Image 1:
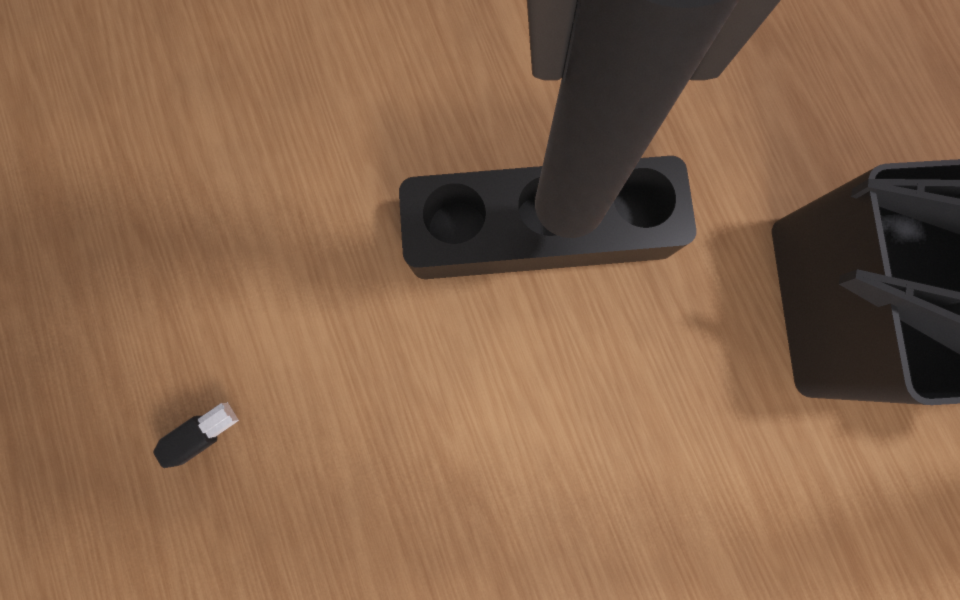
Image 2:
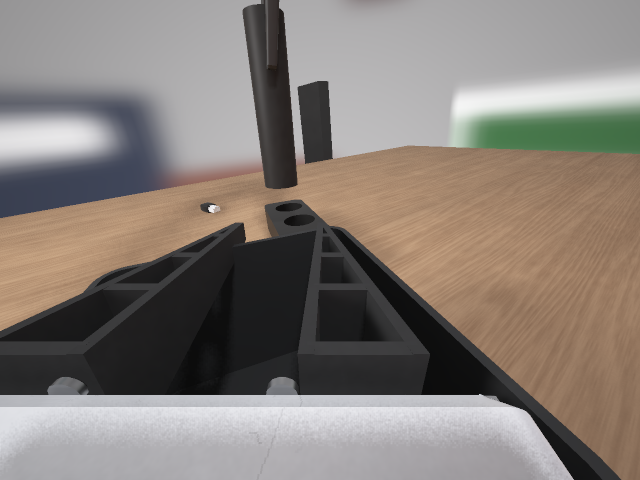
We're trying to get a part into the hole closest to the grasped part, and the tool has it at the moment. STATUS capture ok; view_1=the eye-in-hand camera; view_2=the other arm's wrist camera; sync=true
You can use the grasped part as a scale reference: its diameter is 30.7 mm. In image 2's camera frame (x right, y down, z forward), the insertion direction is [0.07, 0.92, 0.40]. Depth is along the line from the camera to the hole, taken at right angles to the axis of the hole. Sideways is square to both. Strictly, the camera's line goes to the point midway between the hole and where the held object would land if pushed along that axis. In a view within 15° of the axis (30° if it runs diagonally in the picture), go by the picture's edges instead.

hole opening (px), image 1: (549, 205)
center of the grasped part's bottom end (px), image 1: (570, 204)
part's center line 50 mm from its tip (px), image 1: (592, 149)
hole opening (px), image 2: (299, 219)
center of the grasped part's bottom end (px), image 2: (281, 185)
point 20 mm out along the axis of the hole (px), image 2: (297, 201)
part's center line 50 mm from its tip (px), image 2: (275, 128)
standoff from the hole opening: 39.6 mm
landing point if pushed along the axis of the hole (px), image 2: (287, 223)
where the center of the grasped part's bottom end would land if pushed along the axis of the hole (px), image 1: (557, 230)
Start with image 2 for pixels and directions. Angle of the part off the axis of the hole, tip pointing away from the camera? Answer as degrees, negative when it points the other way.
-0.6
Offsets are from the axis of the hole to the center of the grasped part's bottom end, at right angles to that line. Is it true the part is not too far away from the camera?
Yes
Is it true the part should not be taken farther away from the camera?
No
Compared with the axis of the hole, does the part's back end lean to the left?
no
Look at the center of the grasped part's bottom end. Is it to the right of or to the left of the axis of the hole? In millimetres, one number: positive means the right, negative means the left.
-12.9
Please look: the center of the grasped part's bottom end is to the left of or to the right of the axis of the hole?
left
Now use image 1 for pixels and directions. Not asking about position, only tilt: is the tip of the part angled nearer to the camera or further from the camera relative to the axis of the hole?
nearer
